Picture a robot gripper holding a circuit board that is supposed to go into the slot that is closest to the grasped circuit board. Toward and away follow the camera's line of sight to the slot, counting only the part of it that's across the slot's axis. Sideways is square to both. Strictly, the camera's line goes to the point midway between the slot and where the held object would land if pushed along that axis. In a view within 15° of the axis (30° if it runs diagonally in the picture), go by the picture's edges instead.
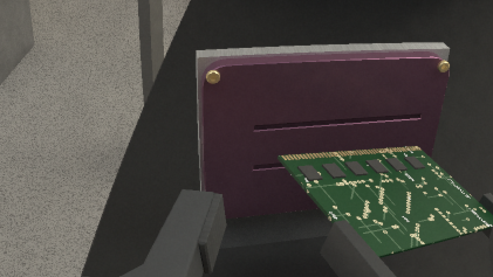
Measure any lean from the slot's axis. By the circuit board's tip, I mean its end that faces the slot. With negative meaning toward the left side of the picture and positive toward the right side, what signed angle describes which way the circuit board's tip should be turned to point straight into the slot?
+12°
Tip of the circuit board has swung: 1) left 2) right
1
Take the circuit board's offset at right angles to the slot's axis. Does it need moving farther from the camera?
Yes.
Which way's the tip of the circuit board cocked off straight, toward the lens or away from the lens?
Toward
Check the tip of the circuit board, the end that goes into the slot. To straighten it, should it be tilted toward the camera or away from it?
Away from it
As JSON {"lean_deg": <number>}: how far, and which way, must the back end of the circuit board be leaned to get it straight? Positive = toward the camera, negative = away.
{"lean_deg": 15}
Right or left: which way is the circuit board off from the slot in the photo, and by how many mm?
Left, 1.5 mm
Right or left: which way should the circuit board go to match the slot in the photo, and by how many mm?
Right, 1.5 mm
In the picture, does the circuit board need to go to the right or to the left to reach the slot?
It needs to go to the right.
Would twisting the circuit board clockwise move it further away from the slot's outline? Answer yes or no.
Yes
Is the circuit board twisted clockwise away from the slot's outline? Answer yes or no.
Yes
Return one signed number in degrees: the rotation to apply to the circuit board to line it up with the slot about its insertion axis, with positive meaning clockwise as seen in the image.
-16
